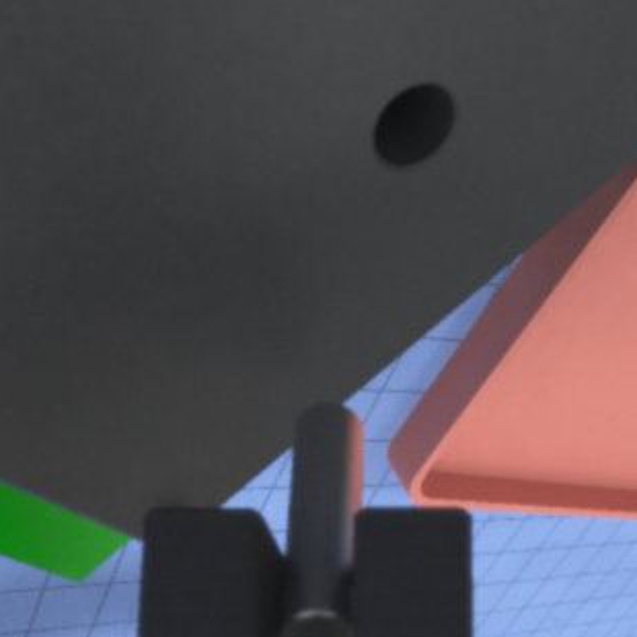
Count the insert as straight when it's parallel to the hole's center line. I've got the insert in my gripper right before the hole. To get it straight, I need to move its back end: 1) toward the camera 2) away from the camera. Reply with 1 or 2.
2

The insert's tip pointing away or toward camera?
away

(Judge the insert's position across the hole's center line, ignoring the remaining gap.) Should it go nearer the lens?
Yes

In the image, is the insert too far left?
Yes

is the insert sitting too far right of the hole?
no

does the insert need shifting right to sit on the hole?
yes

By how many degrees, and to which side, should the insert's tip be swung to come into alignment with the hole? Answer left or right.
16 degrees, left

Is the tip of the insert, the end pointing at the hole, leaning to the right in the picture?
Yes

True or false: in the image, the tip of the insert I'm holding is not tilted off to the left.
True
